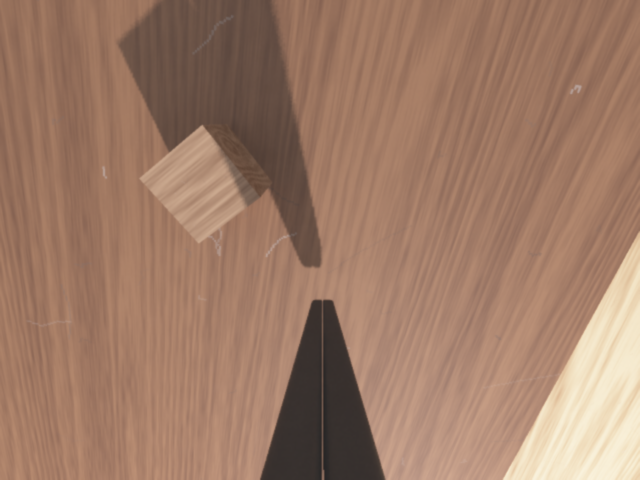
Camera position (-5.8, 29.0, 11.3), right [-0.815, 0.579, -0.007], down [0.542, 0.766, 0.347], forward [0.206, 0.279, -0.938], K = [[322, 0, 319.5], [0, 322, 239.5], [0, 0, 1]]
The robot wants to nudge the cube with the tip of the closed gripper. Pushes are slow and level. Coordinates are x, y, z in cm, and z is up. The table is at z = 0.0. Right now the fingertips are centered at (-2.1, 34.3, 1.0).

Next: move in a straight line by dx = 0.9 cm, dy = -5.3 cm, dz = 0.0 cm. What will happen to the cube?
It slides, and turns clockwise by about 35° (seen from above).
